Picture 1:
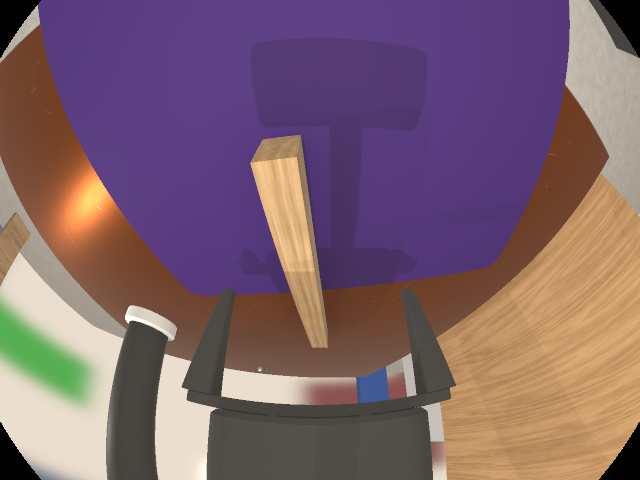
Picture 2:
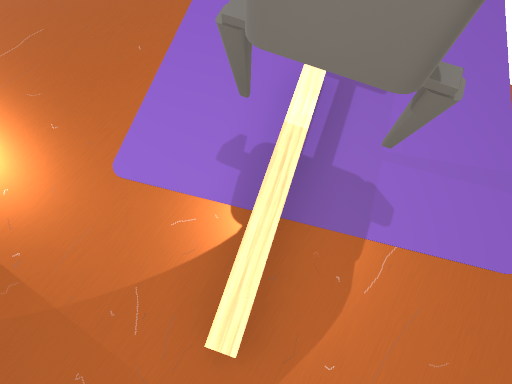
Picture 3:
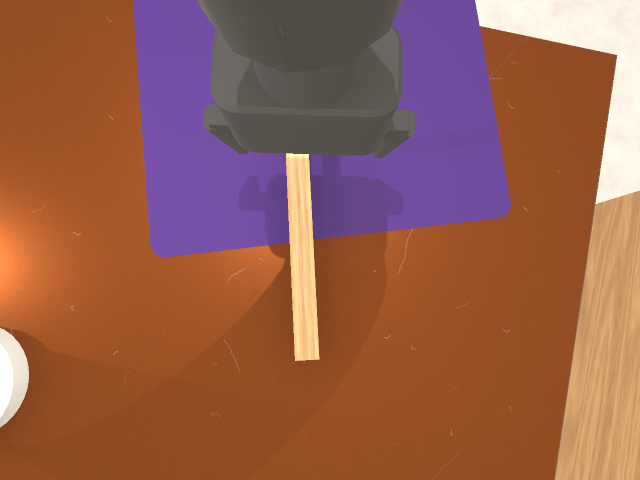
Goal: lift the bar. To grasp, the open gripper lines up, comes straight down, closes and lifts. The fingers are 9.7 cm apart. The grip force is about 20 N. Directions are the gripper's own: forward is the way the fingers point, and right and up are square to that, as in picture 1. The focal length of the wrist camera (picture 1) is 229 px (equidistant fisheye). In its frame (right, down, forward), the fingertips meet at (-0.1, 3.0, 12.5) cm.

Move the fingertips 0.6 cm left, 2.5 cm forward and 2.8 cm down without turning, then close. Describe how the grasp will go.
It's held firmly, and lifts cleanly.

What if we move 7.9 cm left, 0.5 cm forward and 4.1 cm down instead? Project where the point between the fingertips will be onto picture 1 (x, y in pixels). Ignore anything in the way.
(216, 310)

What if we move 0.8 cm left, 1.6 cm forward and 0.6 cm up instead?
(304, 263)

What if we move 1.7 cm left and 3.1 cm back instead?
(283, 346)

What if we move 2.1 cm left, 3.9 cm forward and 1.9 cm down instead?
(288, 260)
